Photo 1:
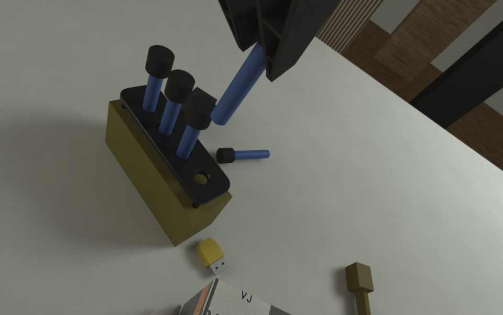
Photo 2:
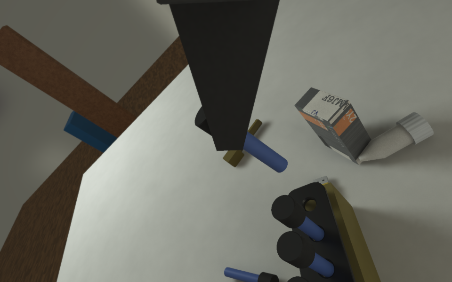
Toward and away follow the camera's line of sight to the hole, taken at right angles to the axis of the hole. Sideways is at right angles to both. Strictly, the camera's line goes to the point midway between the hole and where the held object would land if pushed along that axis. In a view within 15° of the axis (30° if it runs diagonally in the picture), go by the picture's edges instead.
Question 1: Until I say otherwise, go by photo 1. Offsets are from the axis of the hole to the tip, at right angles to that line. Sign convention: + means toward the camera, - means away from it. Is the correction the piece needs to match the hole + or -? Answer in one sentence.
The correction is -.

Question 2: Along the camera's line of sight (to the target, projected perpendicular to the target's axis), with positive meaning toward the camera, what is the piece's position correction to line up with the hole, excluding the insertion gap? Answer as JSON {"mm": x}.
{"mm": -6.2}

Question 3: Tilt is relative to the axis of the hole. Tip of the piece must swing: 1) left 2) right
2

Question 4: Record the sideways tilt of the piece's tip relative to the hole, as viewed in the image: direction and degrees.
Left, 6°

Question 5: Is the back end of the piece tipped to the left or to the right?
right

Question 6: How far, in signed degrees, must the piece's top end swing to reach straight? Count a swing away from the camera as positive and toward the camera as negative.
-6°

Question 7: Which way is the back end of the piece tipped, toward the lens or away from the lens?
Away from the lens

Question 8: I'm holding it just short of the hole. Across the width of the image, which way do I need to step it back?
To the right.
